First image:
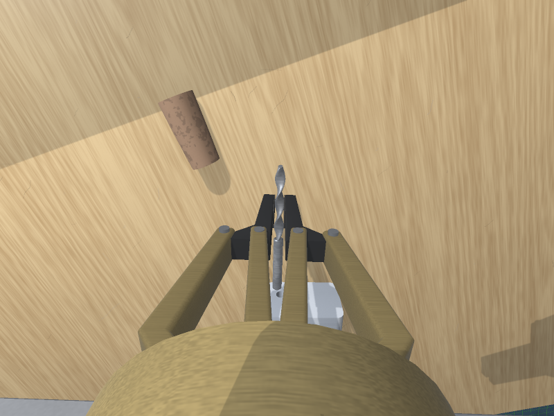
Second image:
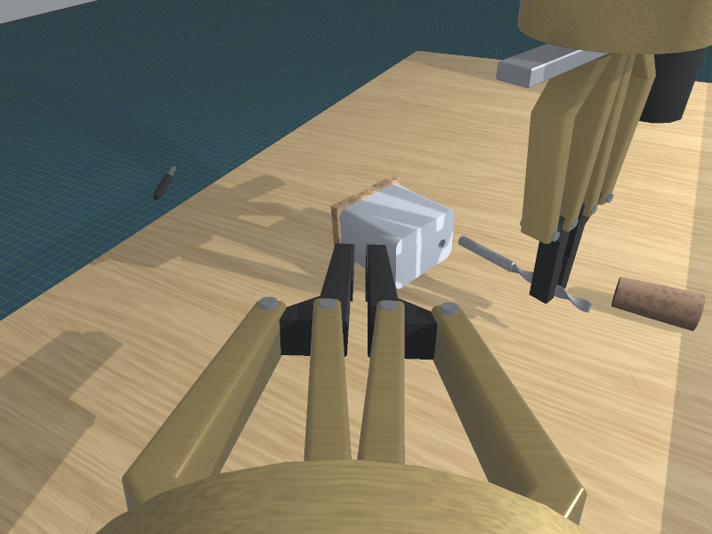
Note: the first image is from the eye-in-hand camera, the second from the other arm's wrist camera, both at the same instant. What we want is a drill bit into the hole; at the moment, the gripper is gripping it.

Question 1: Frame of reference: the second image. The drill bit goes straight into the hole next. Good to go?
No. Move the drill bit 8 mm toward the bottom of the picture and 3 mm away from the viewer. Then push it straight in.
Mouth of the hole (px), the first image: (280, 294)
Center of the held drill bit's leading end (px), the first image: (276, 287)
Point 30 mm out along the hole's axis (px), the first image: (281, 257)
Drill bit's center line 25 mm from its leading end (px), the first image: (277, 255)
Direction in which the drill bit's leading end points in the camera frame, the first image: [-0.02, 0.92, 0.40]
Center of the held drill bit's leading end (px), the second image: (460, 239)
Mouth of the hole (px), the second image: (441, 244)
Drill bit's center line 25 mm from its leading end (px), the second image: (495, 258)
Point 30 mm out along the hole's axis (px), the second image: (481, 265)
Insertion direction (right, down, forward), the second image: [-0.67, -0.43, 0.60]
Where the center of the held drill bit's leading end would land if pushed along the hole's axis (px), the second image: (445, 232)
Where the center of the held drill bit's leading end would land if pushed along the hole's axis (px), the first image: (277, 301)
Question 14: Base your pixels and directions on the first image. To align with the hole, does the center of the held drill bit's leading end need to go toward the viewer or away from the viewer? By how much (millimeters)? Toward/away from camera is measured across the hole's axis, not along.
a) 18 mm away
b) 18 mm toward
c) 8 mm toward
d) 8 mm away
d
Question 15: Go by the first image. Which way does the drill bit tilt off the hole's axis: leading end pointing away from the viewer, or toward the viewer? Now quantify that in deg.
0 degrees
